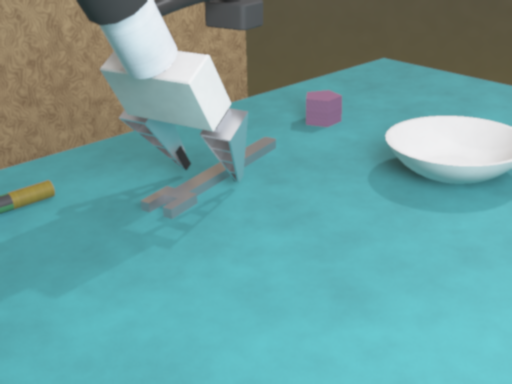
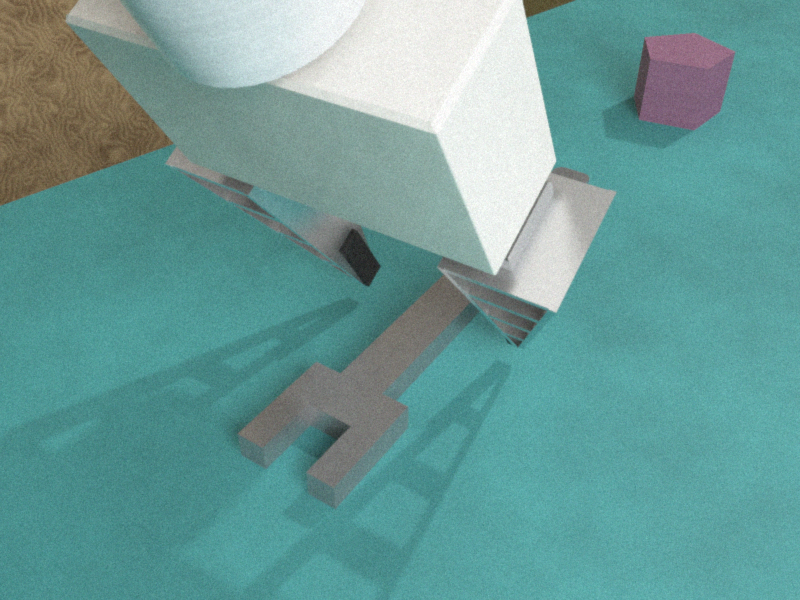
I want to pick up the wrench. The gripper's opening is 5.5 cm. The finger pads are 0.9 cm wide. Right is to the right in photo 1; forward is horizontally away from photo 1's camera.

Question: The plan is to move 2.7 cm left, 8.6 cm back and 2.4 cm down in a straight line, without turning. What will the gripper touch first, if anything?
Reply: The table
